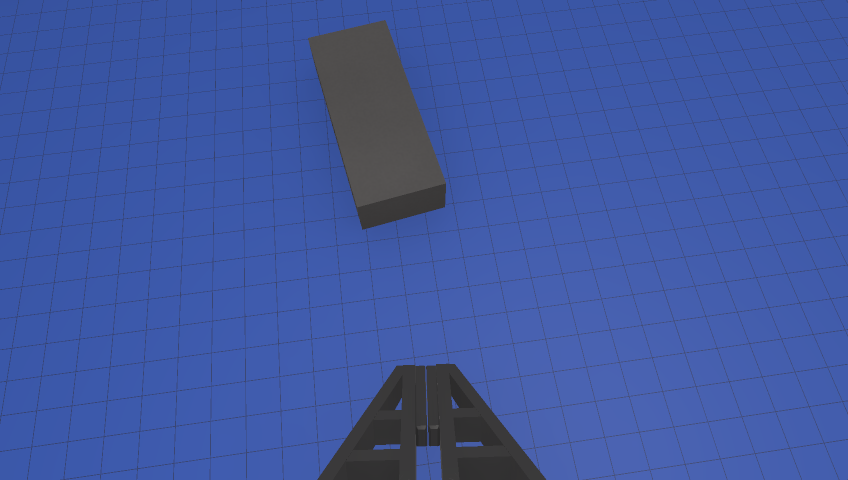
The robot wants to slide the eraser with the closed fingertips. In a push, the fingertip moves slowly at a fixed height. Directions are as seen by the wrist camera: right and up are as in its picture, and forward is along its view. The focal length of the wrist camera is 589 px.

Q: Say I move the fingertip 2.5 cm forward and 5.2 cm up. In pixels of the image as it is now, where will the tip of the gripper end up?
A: (424, 160)

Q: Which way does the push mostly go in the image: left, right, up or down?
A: up

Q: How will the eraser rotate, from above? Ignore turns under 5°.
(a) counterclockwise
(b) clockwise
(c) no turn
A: a

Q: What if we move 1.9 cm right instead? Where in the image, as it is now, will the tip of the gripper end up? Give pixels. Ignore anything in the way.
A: (510, 373)
